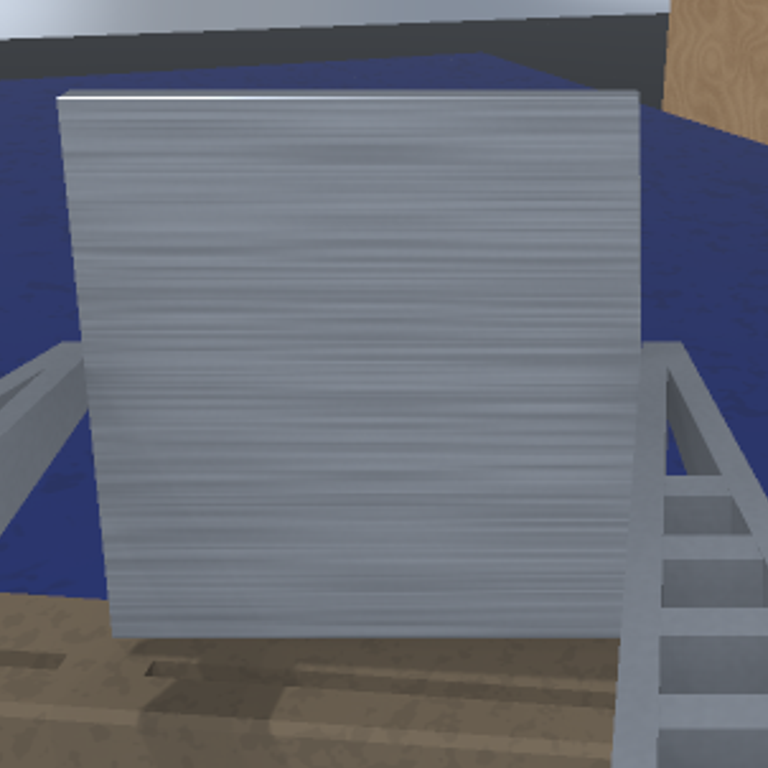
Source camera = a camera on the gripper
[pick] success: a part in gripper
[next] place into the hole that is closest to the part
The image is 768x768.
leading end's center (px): (380, 631)
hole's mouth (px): (416, 687)
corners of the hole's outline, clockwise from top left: (153, 660), (684, 697), (684, 714), (143, 676)
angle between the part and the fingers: 90°
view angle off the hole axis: 55°
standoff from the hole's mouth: 4.4 mm
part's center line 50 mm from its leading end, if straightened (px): (407, 177)
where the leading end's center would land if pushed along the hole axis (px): (377, 670)

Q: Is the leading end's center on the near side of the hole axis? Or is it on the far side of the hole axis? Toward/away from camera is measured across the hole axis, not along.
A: far side

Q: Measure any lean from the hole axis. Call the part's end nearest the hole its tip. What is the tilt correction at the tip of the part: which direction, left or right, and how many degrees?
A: Left, 6°

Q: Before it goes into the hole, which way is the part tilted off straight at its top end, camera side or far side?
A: Camera side

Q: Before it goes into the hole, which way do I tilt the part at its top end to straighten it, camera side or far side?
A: Far side
